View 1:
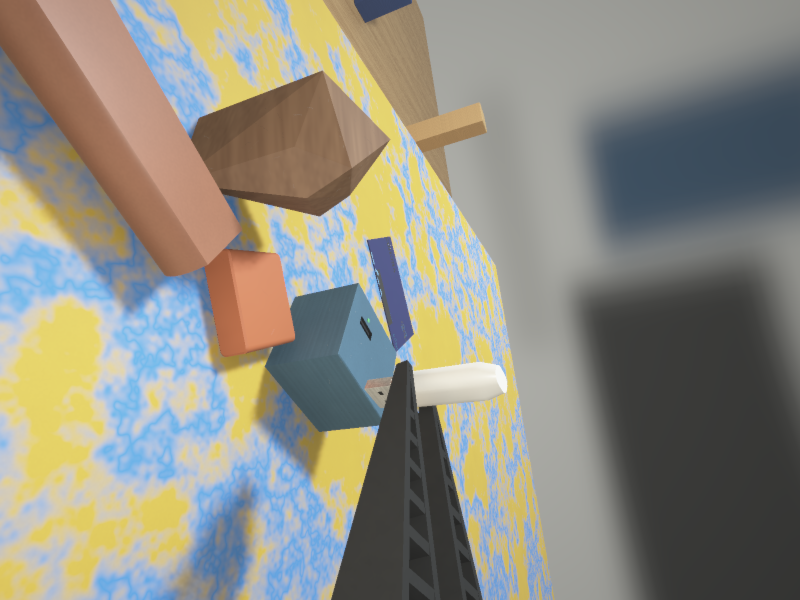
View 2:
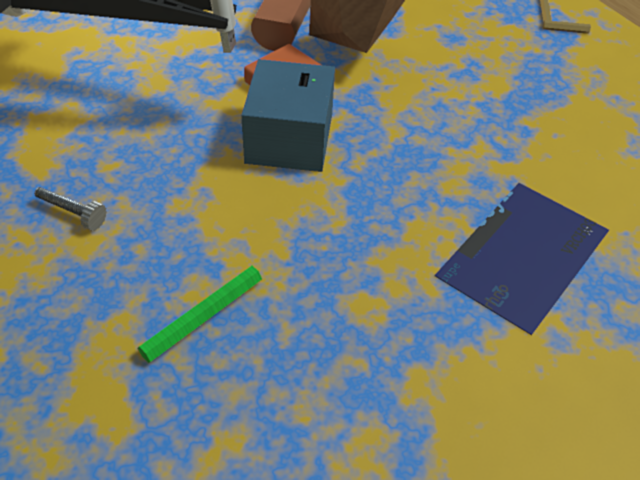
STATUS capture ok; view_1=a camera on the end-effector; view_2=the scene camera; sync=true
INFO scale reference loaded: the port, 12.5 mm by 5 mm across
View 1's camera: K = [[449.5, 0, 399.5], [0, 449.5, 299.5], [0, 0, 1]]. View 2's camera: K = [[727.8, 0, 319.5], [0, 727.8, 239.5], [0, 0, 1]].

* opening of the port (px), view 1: [366, 328]
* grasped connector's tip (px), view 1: [373, 394]
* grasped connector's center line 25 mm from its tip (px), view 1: [431, 387]
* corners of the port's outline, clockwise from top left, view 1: [361, 315], [372, 333], [370, 341], [359, 323]
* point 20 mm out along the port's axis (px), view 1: [406, 321]
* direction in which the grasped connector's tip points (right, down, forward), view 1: [-0.84, 0.20, 0.50]
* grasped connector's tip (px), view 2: [229, 48]
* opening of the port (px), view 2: [304, 79]
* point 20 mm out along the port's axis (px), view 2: [304, 48]
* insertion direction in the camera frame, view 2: [-0.03, 0.65, 0.76]
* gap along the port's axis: 12.8 mm
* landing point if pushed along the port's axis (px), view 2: [231, 67]
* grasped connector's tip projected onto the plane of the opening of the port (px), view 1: [343, 398]

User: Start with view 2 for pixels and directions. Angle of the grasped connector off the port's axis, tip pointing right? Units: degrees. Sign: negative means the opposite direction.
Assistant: 6.2

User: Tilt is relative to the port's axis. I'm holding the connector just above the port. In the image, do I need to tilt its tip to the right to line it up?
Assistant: No

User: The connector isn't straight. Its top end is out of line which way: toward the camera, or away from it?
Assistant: away

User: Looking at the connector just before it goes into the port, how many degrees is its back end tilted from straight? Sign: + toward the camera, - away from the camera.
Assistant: -10.1°

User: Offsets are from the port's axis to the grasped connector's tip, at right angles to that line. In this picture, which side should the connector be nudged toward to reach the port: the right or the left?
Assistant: It should be nudged toward the right.

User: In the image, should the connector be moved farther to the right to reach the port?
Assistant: Yes

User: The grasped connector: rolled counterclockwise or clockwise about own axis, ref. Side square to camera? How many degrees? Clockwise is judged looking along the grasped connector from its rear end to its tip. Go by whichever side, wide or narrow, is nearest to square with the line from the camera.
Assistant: 18.7° clockwise

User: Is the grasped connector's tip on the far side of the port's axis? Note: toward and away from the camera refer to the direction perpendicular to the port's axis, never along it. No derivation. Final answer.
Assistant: yes

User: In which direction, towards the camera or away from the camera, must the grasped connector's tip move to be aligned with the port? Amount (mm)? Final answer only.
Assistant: 11.6 mm towards

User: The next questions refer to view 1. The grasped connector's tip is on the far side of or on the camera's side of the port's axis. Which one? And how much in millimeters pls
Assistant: 31.8 mm to the camera's side

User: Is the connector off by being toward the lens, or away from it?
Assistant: Toward the lens, 31.8 mm.
